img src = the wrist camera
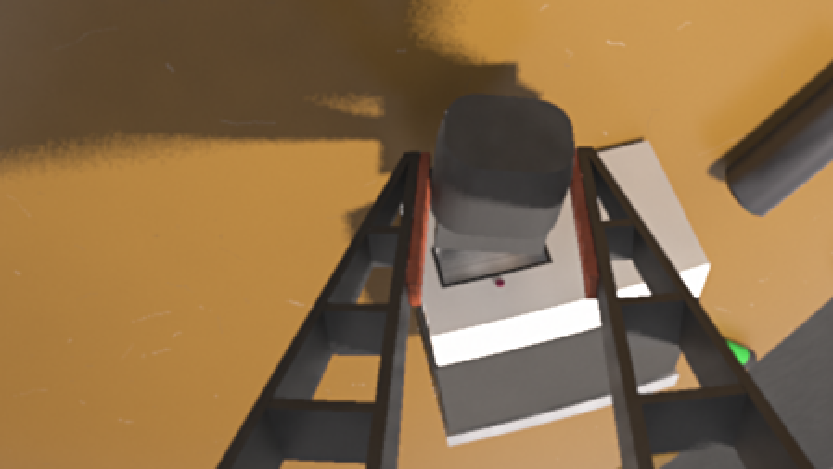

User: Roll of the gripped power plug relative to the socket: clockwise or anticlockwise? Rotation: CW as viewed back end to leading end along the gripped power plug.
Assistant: Clockwise

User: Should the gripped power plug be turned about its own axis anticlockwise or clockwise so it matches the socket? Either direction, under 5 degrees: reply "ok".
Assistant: Anticlockwise

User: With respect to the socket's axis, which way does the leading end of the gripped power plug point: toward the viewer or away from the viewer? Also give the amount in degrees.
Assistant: Toward, 1.4 degrees

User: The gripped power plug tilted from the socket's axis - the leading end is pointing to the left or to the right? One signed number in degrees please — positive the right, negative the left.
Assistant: -9.9

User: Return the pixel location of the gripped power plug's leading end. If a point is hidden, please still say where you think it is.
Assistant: [487, 225]

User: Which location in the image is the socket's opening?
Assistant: [488, 245]

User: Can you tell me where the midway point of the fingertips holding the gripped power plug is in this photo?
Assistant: [498, 160]

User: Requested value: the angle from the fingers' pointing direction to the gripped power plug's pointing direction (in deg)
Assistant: 72.9 degrees

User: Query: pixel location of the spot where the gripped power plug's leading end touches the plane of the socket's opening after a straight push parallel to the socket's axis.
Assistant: [488, 245]

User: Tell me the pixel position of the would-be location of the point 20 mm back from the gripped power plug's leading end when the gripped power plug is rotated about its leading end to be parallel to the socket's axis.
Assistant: [484, 168]
